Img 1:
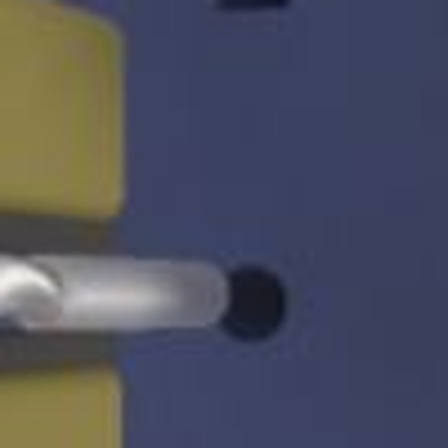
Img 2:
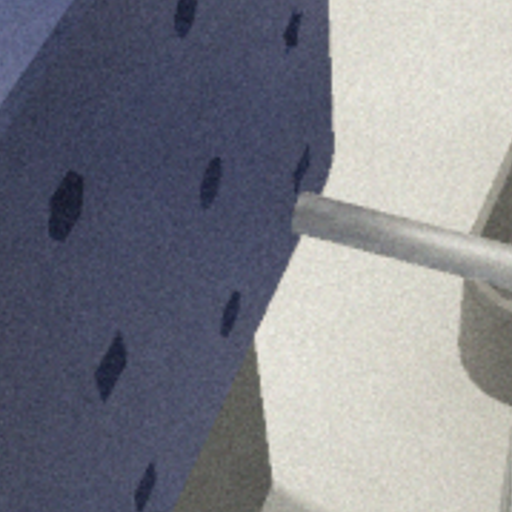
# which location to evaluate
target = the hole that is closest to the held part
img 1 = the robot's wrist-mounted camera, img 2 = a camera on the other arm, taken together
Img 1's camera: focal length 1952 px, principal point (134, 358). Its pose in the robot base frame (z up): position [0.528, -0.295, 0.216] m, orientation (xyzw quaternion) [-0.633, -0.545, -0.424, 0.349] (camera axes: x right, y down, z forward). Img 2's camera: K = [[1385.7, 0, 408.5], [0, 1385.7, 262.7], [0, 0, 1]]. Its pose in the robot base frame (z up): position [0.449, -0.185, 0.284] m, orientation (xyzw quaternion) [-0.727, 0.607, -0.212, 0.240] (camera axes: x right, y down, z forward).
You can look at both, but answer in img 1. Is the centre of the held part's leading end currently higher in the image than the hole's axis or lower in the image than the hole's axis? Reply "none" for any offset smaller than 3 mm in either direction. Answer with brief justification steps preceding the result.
Leading end at (201, 294), hole at (250, 304)
Gap along the axis ≈ 10.8 mm
Pushed straight in, it lands at (249, 294)
Its miss has a component of 9.2 px toward the top of the picture
Scale that way ≈ 12.22 px/mm
Offset = 9.2 / 12.22 = 0.8 mm
So: none
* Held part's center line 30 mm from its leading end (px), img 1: (27, 292)
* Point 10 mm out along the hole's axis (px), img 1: (205, 304)
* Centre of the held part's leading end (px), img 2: (295, 210)
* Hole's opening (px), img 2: (210, 183)
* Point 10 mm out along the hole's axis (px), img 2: (291, 204)
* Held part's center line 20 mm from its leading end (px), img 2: (461, 254)
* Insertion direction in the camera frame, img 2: [-0.95, -0.25, 0.17]
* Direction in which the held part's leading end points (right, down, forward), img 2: [-0.95, -0.25, 0.17]
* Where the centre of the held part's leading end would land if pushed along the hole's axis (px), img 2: (208, 188)
